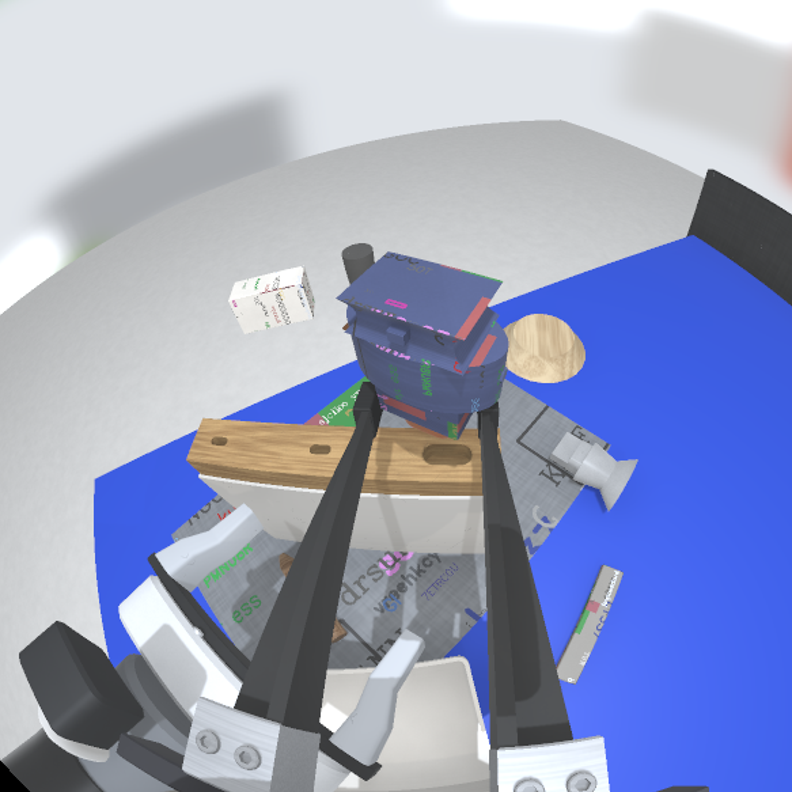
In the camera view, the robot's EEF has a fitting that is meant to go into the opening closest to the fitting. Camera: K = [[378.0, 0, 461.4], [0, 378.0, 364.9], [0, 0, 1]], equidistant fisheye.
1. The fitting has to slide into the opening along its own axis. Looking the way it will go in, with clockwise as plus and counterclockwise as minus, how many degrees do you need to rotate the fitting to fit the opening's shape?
-24°

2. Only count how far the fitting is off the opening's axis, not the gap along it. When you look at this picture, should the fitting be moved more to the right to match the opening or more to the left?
right

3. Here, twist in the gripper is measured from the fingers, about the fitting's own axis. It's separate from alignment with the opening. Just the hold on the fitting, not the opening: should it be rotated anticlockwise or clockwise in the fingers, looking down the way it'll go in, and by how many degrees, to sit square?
Anticlockwise, 24°

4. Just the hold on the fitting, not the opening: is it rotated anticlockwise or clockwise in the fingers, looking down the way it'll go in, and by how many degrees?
Clockwise, 24°

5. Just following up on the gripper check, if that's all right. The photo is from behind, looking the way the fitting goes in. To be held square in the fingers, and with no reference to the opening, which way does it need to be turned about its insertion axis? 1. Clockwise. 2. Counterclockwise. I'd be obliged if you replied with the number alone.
2
